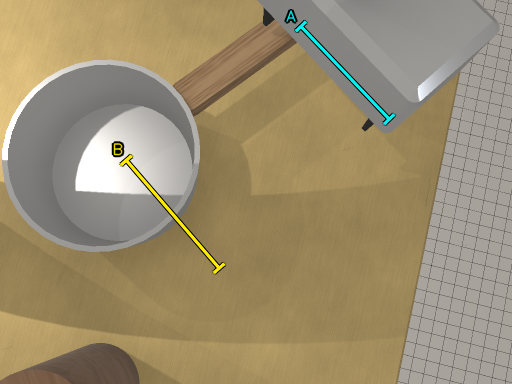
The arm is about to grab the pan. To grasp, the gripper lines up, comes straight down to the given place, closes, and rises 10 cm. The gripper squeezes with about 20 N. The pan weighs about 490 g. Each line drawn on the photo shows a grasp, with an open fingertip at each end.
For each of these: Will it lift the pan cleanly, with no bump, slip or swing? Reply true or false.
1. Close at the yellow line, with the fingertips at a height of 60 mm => false
